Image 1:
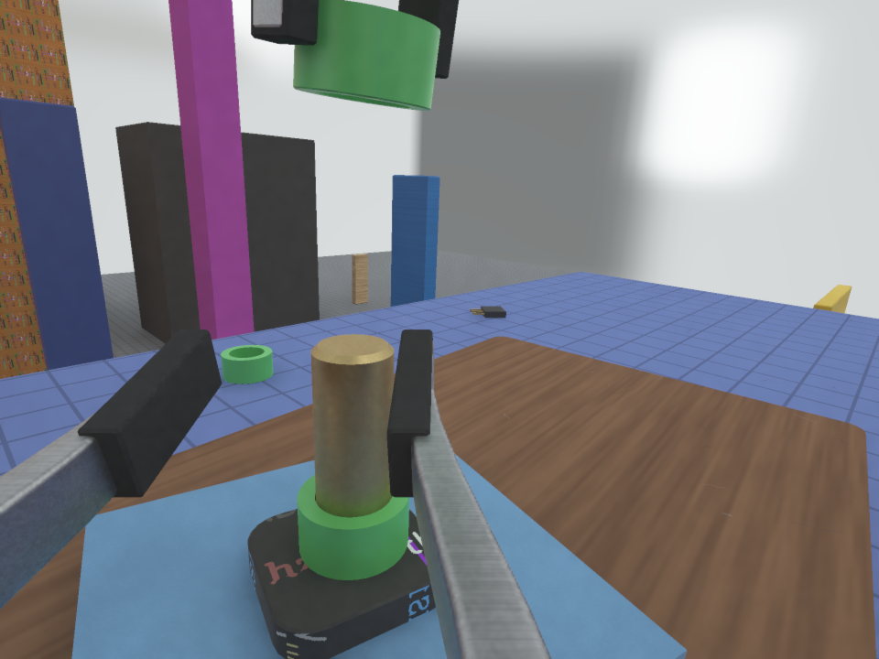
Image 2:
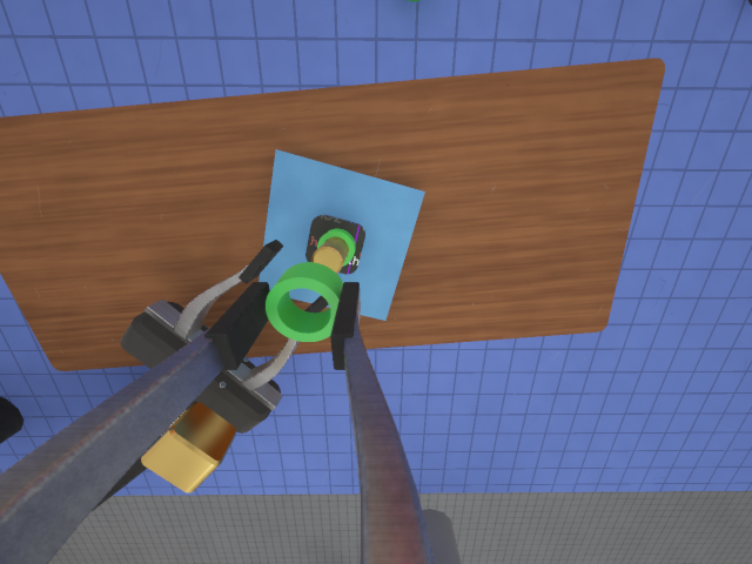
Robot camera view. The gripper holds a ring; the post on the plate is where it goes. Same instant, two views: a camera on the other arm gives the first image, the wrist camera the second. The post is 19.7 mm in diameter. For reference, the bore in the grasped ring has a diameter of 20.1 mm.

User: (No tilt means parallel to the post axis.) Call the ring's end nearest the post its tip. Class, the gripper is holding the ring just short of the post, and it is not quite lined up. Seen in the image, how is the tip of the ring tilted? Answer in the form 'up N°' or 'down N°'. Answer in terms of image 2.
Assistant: up 8°
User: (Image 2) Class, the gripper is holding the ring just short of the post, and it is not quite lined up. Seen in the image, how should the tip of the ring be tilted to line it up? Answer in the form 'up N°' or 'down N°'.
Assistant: down 8°
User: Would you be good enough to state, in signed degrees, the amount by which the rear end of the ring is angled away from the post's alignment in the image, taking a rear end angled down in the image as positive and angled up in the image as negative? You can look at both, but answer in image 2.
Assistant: +8°
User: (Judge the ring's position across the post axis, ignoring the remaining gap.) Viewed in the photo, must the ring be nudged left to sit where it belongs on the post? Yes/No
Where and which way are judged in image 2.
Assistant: Yes
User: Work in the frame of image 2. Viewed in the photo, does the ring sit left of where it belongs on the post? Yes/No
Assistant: No
